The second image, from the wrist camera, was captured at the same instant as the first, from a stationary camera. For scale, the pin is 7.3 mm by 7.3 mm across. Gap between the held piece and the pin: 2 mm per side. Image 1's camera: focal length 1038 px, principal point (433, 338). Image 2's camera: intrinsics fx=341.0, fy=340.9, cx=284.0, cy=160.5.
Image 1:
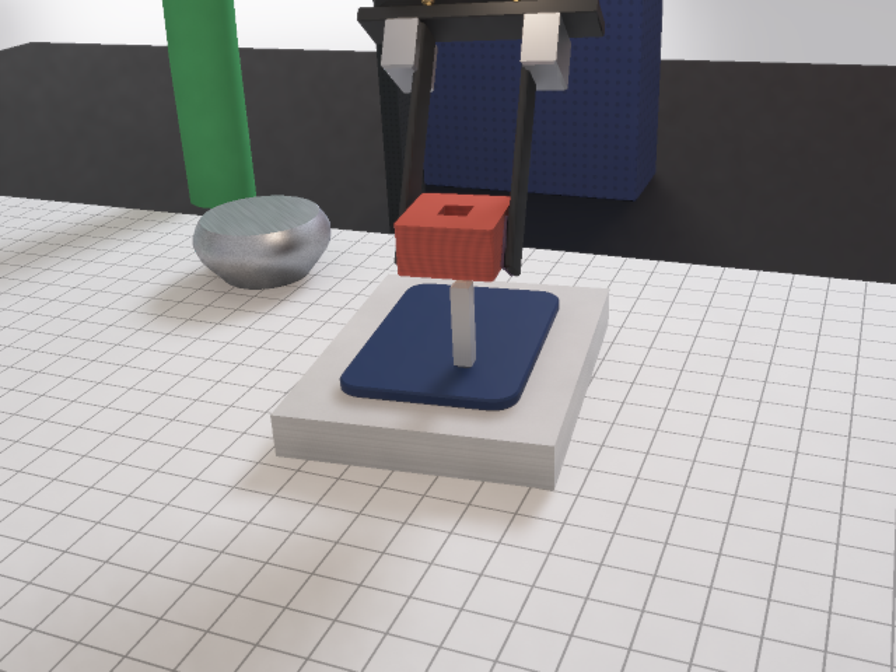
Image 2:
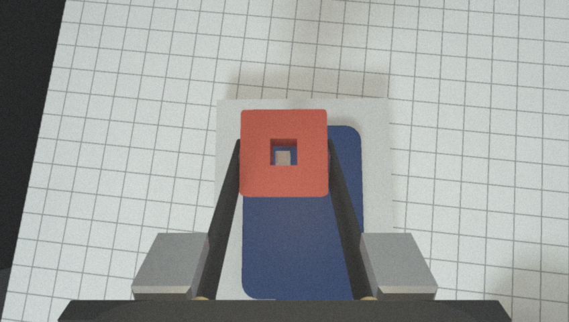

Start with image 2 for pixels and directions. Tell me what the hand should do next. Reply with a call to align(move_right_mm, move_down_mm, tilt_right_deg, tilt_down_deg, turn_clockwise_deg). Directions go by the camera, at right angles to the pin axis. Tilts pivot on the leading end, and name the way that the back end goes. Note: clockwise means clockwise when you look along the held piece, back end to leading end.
align(-1.5, -1.3, 0, 0, 0)
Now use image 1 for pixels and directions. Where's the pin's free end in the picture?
(461, 280)
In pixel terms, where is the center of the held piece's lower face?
(457, 260)
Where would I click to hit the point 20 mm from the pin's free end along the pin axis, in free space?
(459, 230)
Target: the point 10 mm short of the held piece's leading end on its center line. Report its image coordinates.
(456, 235)
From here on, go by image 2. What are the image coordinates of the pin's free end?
(282, 157)
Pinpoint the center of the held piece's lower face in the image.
(285, 158)
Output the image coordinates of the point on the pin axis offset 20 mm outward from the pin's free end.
(280, 151)
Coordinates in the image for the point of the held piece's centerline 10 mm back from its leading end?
(284, 155)
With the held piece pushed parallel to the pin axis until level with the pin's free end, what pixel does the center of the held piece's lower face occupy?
(285, 160)
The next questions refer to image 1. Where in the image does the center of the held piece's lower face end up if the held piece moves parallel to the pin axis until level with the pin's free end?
(458, 279)
